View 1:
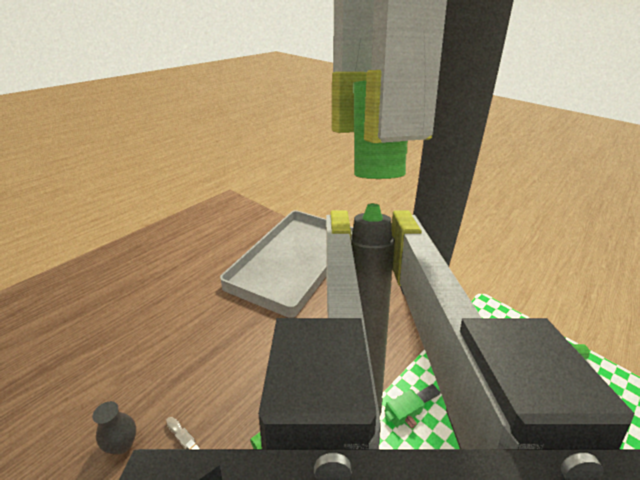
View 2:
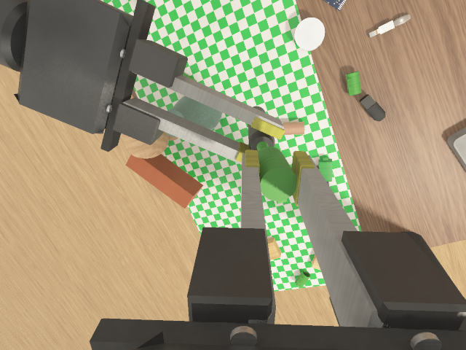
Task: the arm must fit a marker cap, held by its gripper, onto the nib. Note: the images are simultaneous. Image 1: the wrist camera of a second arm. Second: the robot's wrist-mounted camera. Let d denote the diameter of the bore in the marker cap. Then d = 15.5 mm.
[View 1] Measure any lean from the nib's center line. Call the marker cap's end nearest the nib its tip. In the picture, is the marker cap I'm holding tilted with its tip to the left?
No

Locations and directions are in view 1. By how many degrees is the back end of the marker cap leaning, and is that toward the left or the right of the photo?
2.3°, toward the left.

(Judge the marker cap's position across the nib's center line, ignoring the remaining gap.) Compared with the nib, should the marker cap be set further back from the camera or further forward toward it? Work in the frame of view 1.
Further forward

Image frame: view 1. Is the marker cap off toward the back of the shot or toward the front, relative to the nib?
Toward the back

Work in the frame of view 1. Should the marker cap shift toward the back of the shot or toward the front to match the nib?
Toward the front

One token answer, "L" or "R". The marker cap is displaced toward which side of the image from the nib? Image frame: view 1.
R

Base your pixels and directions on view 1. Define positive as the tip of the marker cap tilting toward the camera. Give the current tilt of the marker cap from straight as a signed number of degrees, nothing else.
3.8

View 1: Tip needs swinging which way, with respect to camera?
Away from the camera.

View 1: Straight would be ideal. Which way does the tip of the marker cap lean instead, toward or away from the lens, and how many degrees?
Toward the lens, 3.8°
